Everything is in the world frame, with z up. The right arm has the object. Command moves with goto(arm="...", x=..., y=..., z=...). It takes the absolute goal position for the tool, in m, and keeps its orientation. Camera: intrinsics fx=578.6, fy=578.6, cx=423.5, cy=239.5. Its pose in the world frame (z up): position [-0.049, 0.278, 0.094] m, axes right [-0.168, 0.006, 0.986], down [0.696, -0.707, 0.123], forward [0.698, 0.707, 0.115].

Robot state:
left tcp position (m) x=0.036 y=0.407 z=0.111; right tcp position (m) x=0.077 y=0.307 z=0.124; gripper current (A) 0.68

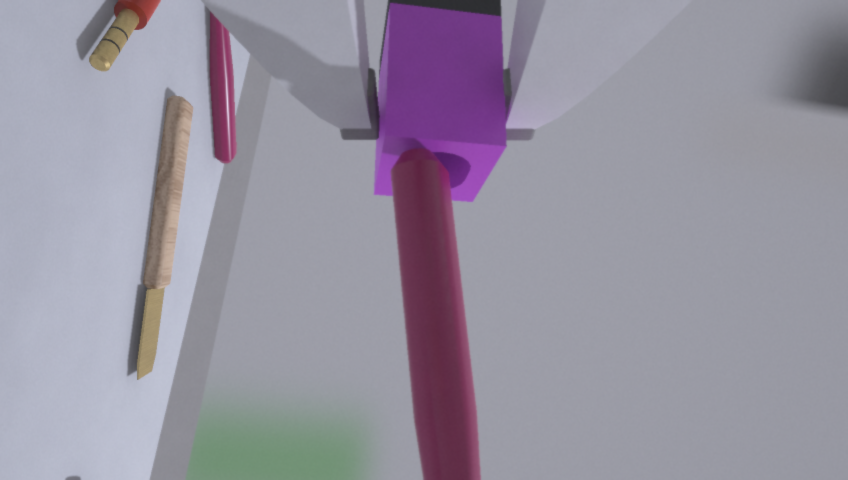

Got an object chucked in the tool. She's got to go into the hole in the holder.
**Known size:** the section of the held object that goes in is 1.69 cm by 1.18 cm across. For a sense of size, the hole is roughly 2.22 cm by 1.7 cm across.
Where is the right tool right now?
x=0.077 y=0.307 z=0.124

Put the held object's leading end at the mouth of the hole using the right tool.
goto(arm="right", x=0.086, y=0.313, z=0.129)
